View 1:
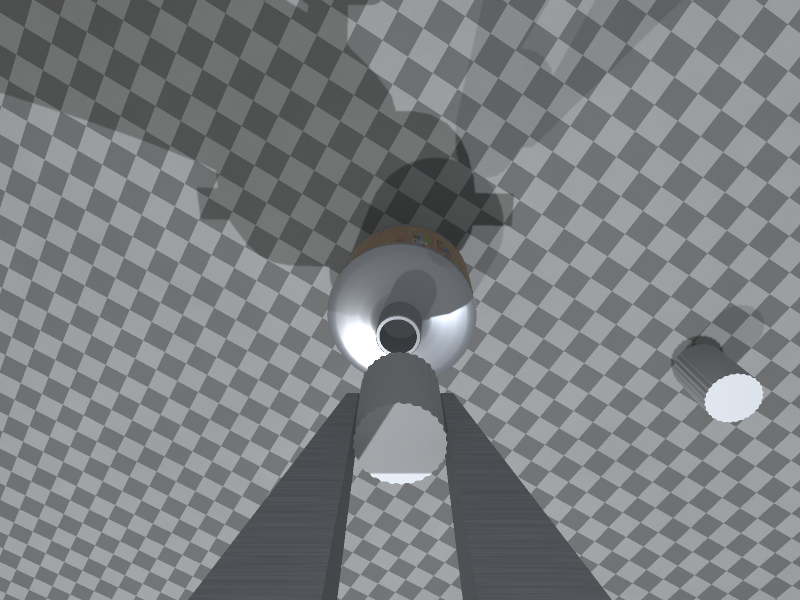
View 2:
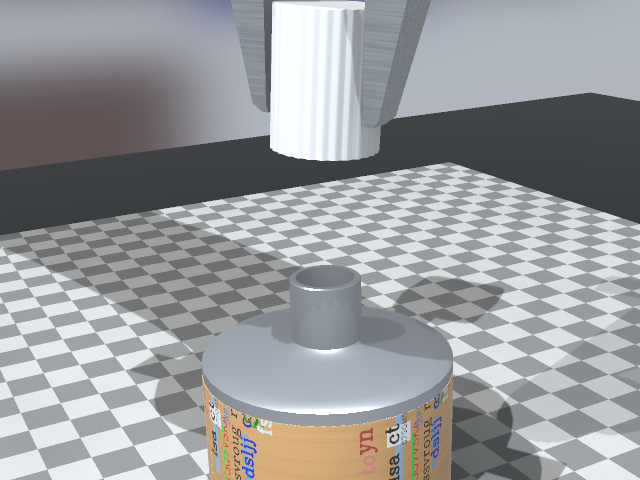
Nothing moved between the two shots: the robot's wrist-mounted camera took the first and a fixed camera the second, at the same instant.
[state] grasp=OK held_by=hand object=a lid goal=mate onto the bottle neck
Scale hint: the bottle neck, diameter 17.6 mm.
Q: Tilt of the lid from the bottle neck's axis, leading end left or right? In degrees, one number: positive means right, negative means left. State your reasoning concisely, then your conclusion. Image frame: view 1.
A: Leading end at (400, 387)
30 mm back along its center line: (400, 441)
If it were straight, that would be at (393, 442)
The difference has a component of 6.6 px right
At about 3.75 px/mm, that's 6.6 / 3.75 = 1.8 mm
Its rear end leans asin(1.8 / 30) = 3° that way, so its leading end points left
Answer: -3
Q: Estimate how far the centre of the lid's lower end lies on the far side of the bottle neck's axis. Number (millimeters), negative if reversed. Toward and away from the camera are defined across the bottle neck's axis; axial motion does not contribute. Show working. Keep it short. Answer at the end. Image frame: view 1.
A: View 1: leading end at (400, 387), bottle neck at (398, 336)
View 2: leading end at (324, 147), bottle neck at (325, 276)
Let g be the gap along the axis, d the offset away from view 1's camera, and s the offset to the right in view 1
s ≈ 3.2 mm
In view 1 it looks 15.9 mm out along the axis: 0.4 g + 0.92 d - 0.02 s = 15.9
In view 2 it looks 29.5 mm out along the axis: 0.94 g - 0.27 d - 0.22 s = 29.5
Solving: g = 33.0 mm, d = 3.0 mm
Answer: 3.0
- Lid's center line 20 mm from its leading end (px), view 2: (327, 58)
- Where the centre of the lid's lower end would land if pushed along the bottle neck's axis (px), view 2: (328, 282)
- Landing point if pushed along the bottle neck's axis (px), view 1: (405, 344)
